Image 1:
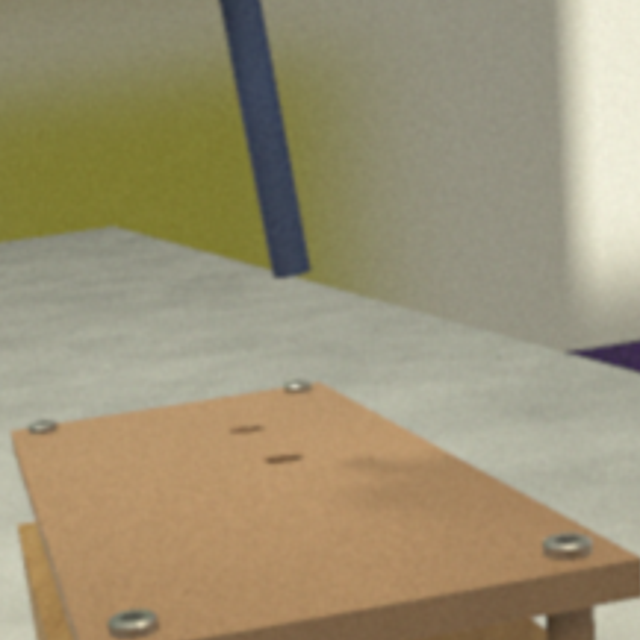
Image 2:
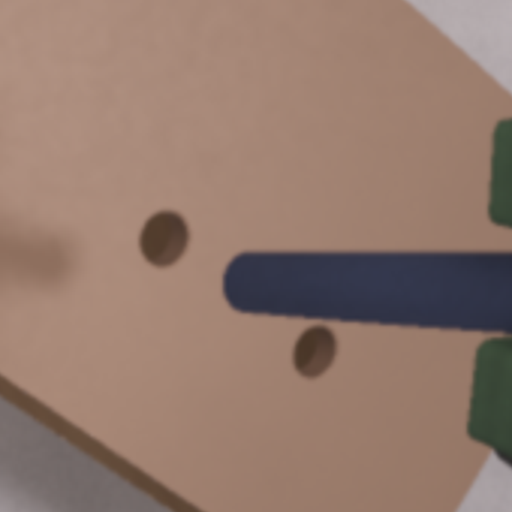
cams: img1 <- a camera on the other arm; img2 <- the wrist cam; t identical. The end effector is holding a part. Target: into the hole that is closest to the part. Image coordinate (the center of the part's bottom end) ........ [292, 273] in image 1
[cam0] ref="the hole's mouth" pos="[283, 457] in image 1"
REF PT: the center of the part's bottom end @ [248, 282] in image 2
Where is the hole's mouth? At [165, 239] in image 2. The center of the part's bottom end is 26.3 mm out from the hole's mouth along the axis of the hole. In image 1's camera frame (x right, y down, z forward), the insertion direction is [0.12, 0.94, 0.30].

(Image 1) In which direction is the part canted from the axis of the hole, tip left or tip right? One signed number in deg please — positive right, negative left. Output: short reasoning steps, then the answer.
Tip at [292, 273]
30 mm back along its center line: [248, 43]
If it were straight, that would be at [268, 40]
The difference has a component of 20.9 px left
At about 7.82 px/mm, that's 20.9 / 7.82 = 2.7 mm
Its tail end leans asin(2.7 / 30) = 5° that way, so its tip points right
Answer: +5
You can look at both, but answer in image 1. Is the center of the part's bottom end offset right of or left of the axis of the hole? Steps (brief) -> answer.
Tip at [292, 273], hole at [283, 457]
Gap along the axis ≈ 26.3 mm
Pushed straight in, it lands at [310, 460]
Its miss has a component of 26.5 px right
Scale that way ≈ 7.03 px/mm
Offset = 26.5 / 7.03 = 3.8 mm
Answer: Right
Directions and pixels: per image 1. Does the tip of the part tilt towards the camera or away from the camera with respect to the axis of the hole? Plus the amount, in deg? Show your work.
If it were straight, the part would be seen about 84° from end-on
It's seen about 79° from end-on
Its tail end leans 84 - 79 = 5° towards the camera, so its tip points away from the camera
Answer: Away, 5°
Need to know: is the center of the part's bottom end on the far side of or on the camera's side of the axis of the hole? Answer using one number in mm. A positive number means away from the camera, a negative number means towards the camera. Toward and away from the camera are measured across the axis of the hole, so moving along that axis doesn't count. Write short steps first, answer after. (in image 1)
Image 1: tip at [292, 273], hole at [283, 457]
Image 2: tip at [248, 282], hole at [165, 239]
Let g be the gap along the axis, d the offset away from image 1's camera, and s the offset to the right in image 1
s ≈ 3.8 mm
In image 1 it looks 24.8 mm out along the axis: 0.97 g + 0.23 d = 24.8
In image 2 it looks 8.1 mm out along the axis: 0.47 g + 0.76 d - 0.46 s = 8.1
Solving: g = 26.4 mm, d = -3.3 mm
Answer: -3.3
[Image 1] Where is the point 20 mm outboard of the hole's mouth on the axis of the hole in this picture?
[269, 319]
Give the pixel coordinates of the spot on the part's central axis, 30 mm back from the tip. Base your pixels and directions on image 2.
[459, 291]
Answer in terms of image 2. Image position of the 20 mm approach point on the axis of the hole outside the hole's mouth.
[262, 267]
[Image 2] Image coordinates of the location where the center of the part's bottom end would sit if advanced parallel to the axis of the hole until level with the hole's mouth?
[121, 242]
